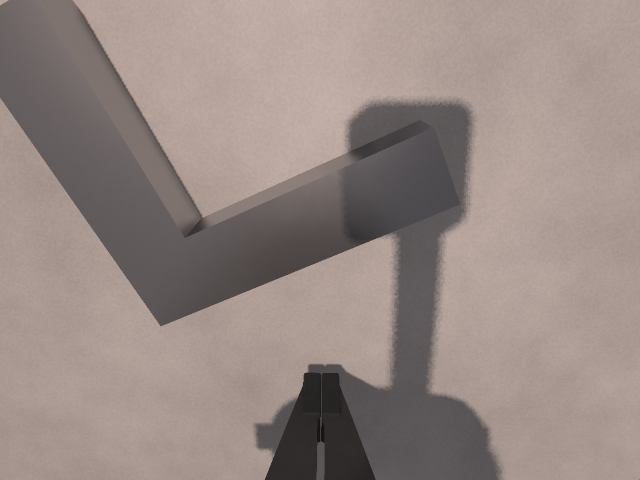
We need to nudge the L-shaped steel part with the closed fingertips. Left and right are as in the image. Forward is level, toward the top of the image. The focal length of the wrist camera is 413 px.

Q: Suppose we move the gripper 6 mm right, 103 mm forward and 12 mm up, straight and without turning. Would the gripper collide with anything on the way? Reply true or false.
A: true

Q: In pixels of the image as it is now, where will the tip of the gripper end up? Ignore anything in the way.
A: [348, 78]

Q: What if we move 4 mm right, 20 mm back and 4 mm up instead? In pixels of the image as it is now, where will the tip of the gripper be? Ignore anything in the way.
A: [330, 437]

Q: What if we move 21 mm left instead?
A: [262, 385]

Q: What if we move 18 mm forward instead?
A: [322, 344]
